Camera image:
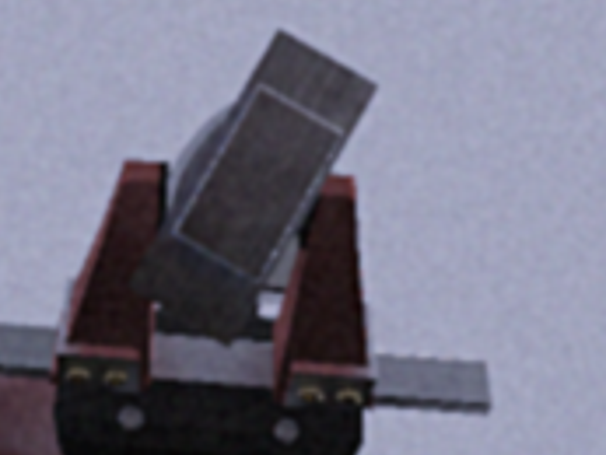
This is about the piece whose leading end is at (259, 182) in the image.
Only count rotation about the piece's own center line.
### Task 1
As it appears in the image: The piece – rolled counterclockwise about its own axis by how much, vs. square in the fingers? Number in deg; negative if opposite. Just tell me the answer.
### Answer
-27
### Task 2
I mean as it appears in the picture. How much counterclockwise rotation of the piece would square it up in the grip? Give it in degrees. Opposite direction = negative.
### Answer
27
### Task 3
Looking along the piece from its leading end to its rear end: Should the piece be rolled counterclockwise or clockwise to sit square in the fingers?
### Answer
Counterclockwise
